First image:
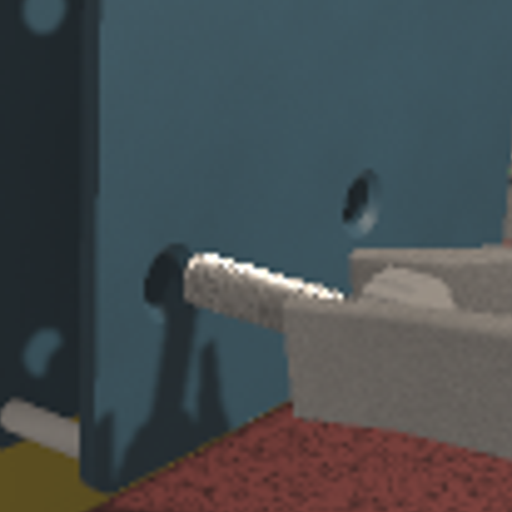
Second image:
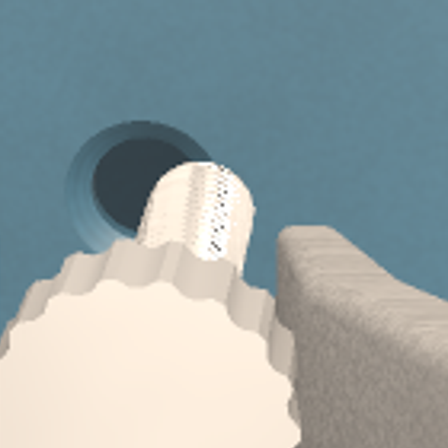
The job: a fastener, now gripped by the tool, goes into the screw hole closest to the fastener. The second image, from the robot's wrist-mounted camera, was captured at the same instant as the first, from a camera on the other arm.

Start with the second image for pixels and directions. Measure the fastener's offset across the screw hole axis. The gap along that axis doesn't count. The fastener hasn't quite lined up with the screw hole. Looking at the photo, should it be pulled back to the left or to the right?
It should be pulled back to the left.
